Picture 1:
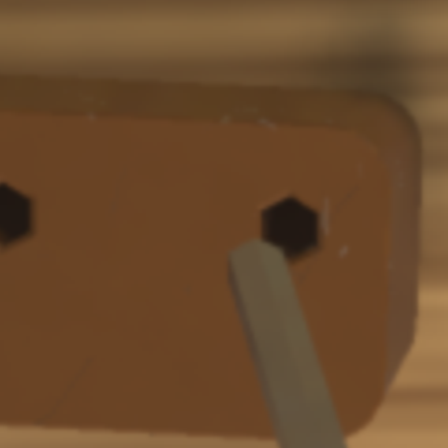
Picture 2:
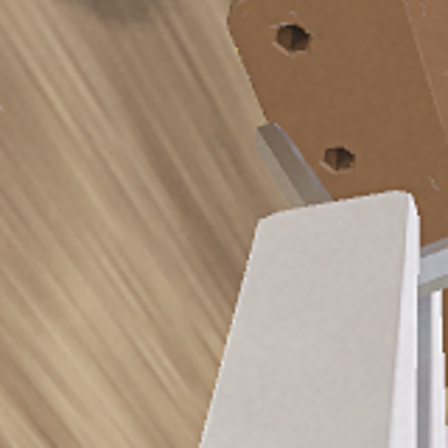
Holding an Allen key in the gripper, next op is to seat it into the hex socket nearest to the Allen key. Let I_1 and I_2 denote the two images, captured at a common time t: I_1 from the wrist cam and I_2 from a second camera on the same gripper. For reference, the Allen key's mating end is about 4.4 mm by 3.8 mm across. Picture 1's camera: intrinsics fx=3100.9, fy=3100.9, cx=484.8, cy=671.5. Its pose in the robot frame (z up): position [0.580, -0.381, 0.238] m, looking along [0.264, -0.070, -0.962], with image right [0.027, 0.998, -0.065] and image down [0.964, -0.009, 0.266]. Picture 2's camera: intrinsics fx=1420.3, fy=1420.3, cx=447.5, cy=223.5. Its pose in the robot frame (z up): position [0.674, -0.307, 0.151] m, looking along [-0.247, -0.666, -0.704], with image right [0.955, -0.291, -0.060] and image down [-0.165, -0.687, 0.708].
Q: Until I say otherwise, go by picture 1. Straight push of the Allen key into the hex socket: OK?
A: No. Tilt the Allen key's rear end 16.7° to the left and 26.1° toward the top of the picture, pivoting on its tip. Then push it straight in.
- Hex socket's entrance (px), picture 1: (288, 228)
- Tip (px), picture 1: (253, 262)
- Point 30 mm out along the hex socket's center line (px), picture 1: (233, 284)
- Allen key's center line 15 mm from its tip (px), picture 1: (293, 385)
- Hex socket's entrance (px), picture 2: (292, 40)
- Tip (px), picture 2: (269, 137)
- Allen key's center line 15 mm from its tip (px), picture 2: (293, 174)
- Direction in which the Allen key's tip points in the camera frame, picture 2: [-0.30, -0.34, 0.89]
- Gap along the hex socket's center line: 19.9 mm
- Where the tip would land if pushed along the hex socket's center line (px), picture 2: (291, 40)
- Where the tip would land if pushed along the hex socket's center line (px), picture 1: (288, 226)
